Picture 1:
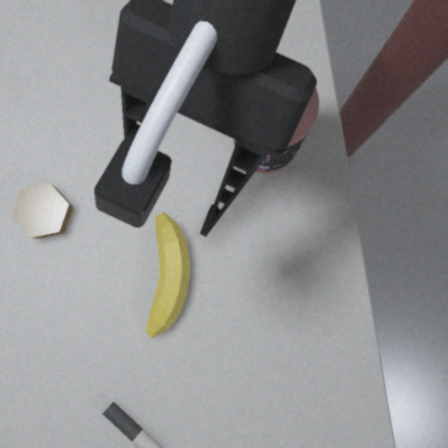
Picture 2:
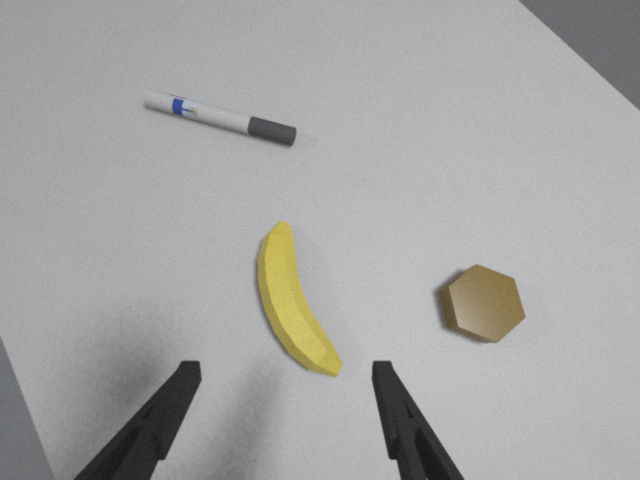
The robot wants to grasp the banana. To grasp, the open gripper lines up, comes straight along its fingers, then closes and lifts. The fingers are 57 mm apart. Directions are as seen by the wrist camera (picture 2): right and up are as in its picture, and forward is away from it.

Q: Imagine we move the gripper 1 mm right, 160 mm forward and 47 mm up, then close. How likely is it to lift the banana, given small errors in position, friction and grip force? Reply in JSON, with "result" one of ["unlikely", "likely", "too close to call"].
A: {"result": "unlikely"}
